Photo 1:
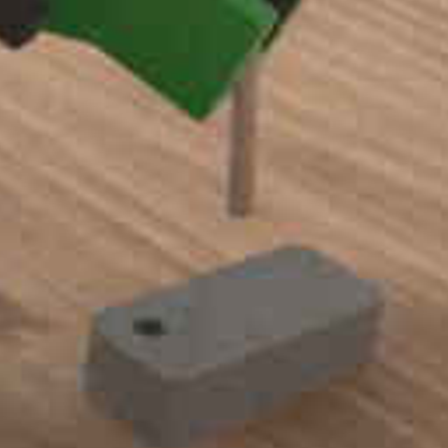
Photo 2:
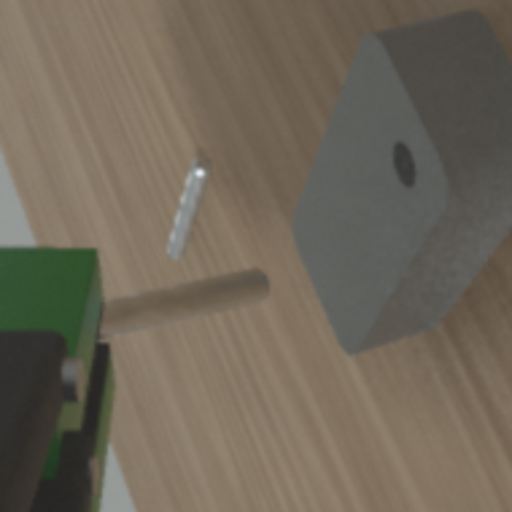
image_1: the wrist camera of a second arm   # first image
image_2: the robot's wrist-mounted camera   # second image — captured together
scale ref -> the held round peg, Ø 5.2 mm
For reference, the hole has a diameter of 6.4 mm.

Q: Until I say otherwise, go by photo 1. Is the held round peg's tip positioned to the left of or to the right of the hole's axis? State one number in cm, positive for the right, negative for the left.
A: 1.44
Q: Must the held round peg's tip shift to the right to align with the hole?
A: No
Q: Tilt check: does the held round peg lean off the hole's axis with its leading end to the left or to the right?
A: Right
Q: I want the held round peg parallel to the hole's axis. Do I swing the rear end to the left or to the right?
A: Right
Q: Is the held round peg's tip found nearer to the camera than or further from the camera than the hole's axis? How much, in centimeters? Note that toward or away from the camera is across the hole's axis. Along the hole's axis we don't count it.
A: 1.77 cm further
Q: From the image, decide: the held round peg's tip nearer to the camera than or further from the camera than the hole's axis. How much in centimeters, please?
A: 1.77 cm further
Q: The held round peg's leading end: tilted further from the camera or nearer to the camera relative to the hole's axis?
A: Further
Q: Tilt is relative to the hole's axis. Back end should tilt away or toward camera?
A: away
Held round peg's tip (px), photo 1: [240, 213]
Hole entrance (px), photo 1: [148, 328]
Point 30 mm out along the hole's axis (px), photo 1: [166, 185]
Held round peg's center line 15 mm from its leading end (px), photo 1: [242, 146]
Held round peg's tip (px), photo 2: [264, 283]
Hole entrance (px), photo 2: [404, 164]
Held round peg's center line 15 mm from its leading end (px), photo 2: [169, 305]
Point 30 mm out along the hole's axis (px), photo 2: [194, 222]
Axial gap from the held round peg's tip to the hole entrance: 1.72 cm
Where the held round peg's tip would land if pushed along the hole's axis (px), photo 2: [369, 252]
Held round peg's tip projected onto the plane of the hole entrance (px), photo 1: [228, 291]
